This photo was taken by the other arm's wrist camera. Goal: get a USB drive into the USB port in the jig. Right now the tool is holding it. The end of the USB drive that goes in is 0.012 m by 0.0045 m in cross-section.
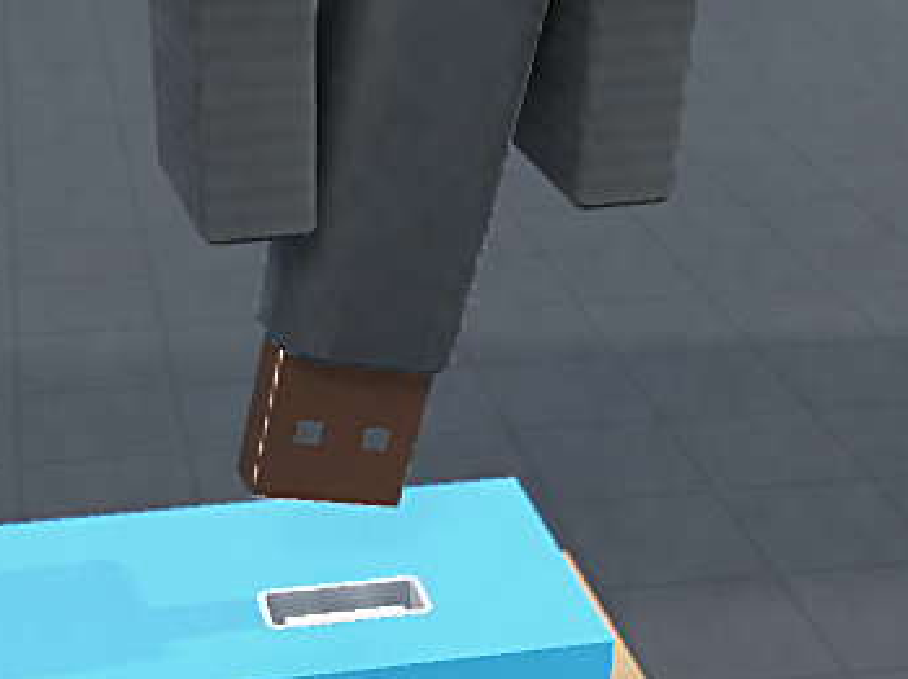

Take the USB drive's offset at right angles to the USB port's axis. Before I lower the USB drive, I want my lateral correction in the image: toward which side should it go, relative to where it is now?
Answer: The right.

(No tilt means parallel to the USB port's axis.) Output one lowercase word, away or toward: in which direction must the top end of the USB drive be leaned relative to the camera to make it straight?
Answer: toward

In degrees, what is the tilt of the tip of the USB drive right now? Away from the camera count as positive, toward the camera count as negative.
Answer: -3°

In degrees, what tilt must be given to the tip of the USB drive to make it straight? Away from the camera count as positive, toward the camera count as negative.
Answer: +3°

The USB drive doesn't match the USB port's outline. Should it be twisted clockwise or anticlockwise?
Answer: clockwise

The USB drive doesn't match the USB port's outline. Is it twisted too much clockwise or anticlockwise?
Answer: anticlockwise

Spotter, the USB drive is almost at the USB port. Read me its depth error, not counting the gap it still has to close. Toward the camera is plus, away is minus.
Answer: +1.2 mm

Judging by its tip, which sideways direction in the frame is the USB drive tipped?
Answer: Left

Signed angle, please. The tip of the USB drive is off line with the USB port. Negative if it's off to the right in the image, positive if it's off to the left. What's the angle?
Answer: 13°
